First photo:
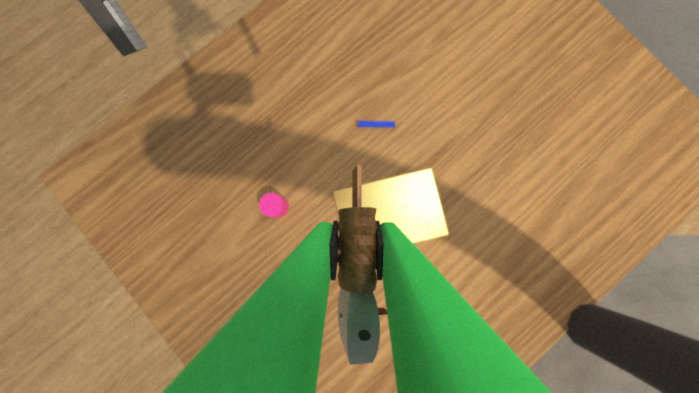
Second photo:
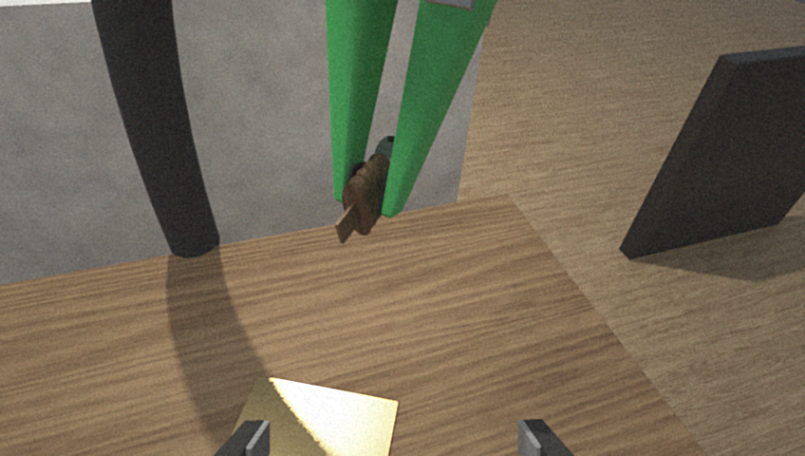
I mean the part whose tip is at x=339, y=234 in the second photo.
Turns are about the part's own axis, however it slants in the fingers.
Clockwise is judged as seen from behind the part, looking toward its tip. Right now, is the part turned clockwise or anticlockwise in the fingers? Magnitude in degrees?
clockwise, 11 deg
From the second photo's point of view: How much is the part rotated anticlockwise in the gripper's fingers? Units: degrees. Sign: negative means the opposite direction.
11
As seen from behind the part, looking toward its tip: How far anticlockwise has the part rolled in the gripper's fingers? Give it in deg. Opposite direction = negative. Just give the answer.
-11
